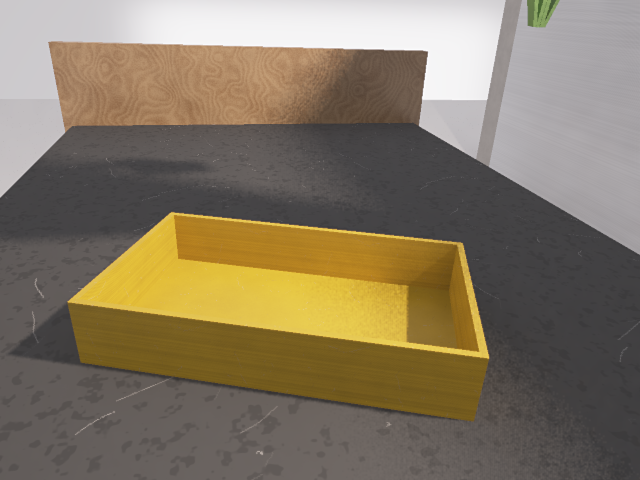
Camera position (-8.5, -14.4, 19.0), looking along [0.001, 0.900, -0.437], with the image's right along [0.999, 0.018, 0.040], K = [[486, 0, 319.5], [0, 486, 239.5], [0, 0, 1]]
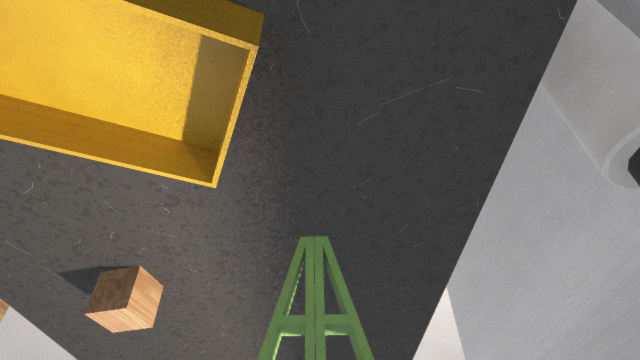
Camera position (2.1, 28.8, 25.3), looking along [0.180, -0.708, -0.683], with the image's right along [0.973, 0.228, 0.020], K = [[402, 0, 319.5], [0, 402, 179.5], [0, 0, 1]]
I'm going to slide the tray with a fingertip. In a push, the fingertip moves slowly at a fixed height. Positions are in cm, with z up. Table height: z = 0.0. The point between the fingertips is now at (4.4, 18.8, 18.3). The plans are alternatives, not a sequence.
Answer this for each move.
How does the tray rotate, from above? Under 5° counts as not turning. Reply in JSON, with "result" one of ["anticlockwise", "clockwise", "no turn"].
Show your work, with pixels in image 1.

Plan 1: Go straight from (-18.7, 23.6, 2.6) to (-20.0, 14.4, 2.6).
Center of mass: (292, 306)
Path: (200, 213) to (147, 265)
Looking along the push, its line passes 10.2 cm right of the center of mass.
Pushing on the right turns it counterclockwise.
Answer: {"result": "anticlockwise"}

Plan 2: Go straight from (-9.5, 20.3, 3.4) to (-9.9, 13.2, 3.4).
Center of mass: (292, 306)
Path: (307, 225) to (295, 269)
The line of the push goes through the center of mass.
That leaves almost no lever to turn it.
Answer: {"result": "no turn"}

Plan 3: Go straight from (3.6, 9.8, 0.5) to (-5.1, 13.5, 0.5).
Center of mass: (292, 306)
Path: (510, 348) to (365, 308)
Looking along the push, its line passes 3.2 cm right of the center of mass.
Pushing on the right turns it counterclockwise.
Answer: {"result": "anticlockwise"}

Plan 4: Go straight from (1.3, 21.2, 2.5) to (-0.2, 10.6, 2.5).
Center of mass: (292, 306)
Path: (440, 237) to (451, 311)
Looking along the push, its line passes 9.9 cm left of the center of mass.
Pushing on the left turns it clockwise.
Answer: {"result": "clockwise"}

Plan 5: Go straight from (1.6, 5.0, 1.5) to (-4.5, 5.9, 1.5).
Center of mass: (292, 306)
Path: (508, 390) to (387, 373)
Looking along the push, its line passes 5.4 cm left of the center of mass.
Pushing on the left turns it clockwise.
Answer: {"result": "clockwise"}
